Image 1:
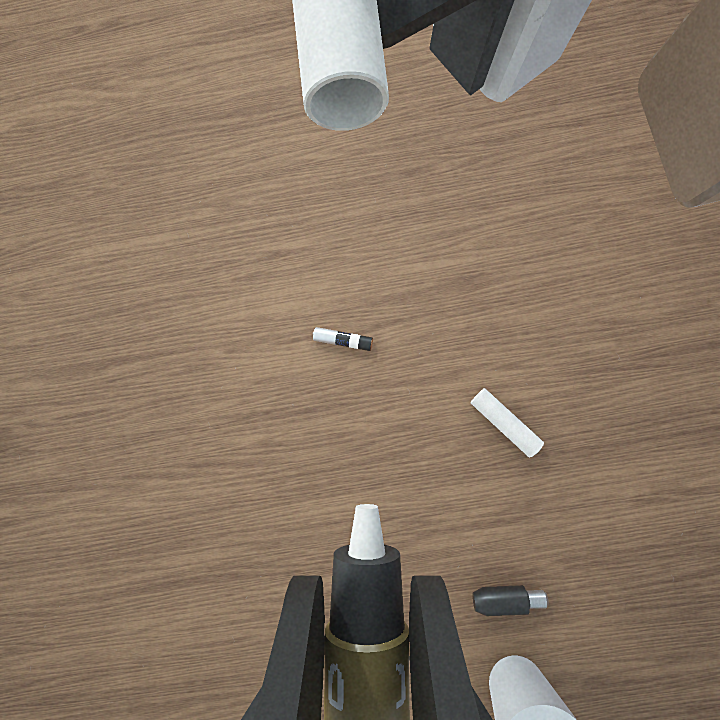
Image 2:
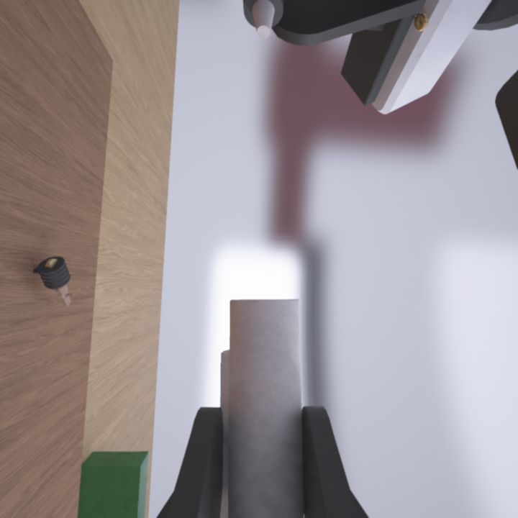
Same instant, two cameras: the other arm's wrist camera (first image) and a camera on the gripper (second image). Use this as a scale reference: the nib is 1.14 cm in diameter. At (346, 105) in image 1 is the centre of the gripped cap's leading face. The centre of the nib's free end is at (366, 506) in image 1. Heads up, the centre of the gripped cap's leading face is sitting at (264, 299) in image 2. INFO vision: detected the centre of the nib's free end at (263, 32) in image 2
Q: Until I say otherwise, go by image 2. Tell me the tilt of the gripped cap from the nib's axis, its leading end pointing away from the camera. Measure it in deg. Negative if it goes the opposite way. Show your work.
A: Leading end at (264, 299)
30 mm back along its center line: (265, 451)
If it were straight, that would be at (265, 459)
The difference has a component of 6.3 px farther from the camera
At about 1.83 px/mm, that's 6.3 / 1.83 = 3.4 mm
Its tail end leans asin(3.4 / 30) = 7° that way, so its leading end points closer to the camera
So: -7
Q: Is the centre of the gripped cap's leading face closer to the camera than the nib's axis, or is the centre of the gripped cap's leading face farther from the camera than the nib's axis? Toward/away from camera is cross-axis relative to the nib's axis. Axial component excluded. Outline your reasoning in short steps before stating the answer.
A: Image 2: leading end at (264, 299), nib at (263, 32)
Image 1: leading end at (346, 105), nib at (366, 506)
Let g be the gap along the axis, d the offset away from image 2's camera, and s the offset to the right in image 2
s ≈ -0.2 mm
In image 2 it looks 45.9 mm out along the axis: 0.65 g + 0.76 d = 45.9
In image 1 it looks 65.2 mm out along the axis: 0.98 g - 0.22 s = 65.2
Solving: g = 66.5 mm, d = 3.5 mm
So: farther
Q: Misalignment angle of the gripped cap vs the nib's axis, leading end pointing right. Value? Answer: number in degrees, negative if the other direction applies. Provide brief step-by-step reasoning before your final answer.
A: Leading end at (264, 299)
30 mm back along its center line: (265, 451)
If it were straight, that would be at (265, 459)
The difference has a component of 0.1 px right
At about 5.19 px/mm, that's 0.1 / 5.19 = 0.0 mm
Its tail end leans asin(0.0 / 30) = 0° that way
So: 0
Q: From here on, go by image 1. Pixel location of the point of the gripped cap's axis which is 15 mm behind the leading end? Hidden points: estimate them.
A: (337, 25)
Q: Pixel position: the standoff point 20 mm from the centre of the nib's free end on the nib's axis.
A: (366, 377)
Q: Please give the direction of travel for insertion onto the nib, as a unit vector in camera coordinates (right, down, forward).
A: [0.00, 0.99, -0.10]
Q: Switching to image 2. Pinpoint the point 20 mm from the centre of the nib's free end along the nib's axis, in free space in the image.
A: (263, 99)
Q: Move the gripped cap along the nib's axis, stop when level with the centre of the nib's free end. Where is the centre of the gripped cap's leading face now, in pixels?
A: (262, 44)
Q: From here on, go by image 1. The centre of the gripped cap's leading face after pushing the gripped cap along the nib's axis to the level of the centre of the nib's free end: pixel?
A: (344, 506)
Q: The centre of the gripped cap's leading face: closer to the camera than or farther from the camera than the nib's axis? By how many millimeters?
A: farther, 0.2 mm
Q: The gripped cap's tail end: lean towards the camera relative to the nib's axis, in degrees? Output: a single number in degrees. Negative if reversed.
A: 0
